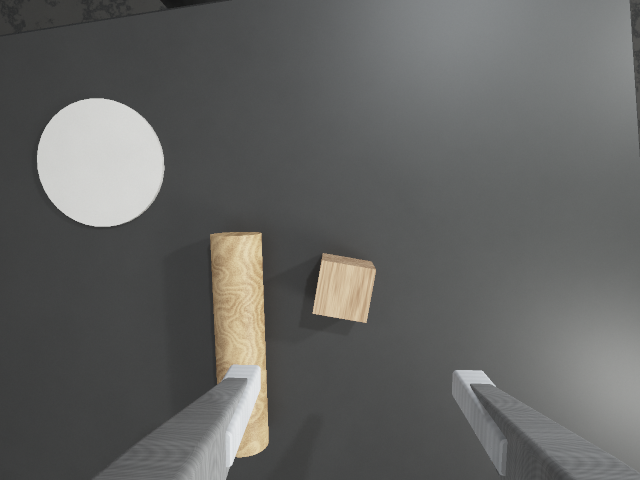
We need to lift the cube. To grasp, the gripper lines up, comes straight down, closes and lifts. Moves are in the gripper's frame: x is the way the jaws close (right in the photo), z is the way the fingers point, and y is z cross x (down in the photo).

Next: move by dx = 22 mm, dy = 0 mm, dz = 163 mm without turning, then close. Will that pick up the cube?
No.

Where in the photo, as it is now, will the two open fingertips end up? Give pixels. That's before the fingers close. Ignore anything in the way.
(329, 283) and (420, 284)
